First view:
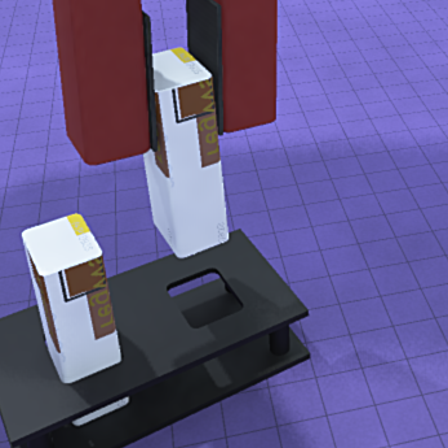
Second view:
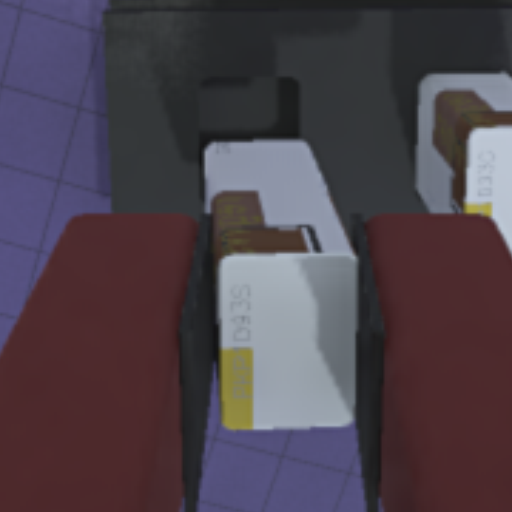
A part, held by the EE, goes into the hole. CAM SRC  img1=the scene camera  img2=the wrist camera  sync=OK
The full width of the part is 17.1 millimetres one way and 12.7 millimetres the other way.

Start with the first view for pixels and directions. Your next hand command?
Move the part 1 mm right and 4 mm closer to the camera. Then push it straight in.

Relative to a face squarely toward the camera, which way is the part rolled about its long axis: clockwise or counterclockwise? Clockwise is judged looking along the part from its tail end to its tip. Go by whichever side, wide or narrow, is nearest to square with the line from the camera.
counterclockwise
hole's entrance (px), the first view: (204, 296)
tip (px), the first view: (190, 230)
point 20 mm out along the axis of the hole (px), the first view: (196, 230)
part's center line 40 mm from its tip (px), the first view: (171, 80)
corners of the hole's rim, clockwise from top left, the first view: (164, 285), (214, 265), (246, 308), (192, 330)
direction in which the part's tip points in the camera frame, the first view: [0.02, 0.88, 0.47]
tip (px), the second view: (258, 208)
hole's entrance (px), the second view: (250, 143)
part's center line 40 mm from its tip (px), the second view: (286, 331)
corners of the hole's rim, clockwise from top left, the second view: (197, 77), (300, 76), (300, 206), (200, 208)
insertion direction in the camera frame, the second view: [-0.07, -0.32, 0.94]
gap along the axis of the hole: 17 mm
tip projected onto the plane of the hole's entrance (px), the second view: (251, 171)
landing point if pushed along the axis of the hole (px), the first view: (197, 287)

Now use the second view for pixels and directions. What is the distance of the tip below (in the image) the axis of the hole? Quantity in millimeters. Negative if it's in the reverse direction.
+4

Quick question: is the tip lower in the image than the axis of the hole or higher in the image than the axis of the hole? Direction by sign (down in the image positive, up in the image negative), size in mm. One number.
+4
